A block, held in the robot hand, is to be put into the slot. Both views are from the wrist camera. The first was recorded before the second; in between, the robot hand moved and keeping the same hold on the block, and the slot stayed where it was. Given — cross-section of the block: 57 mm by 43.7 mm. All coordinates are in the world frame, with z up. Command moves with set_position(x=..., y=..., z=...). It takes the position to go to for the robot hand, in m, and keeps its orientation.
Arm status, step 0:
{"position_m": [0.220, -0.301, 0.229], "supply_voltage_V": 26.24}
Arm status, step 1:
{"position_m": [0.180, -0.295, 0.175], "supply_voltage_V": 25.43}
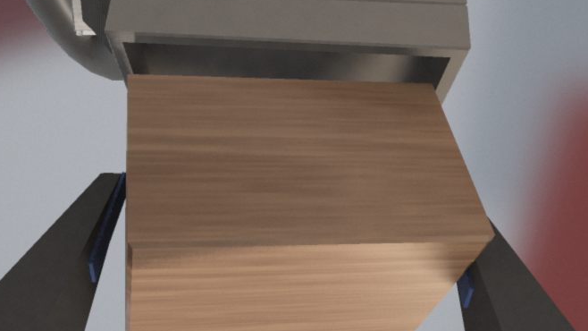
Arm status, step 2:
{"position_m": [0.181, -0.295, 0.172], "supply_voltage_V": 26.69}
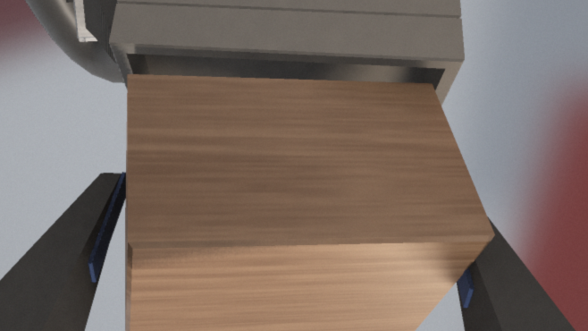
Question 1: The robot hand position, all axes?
[0.181, -0.295, 0.172]
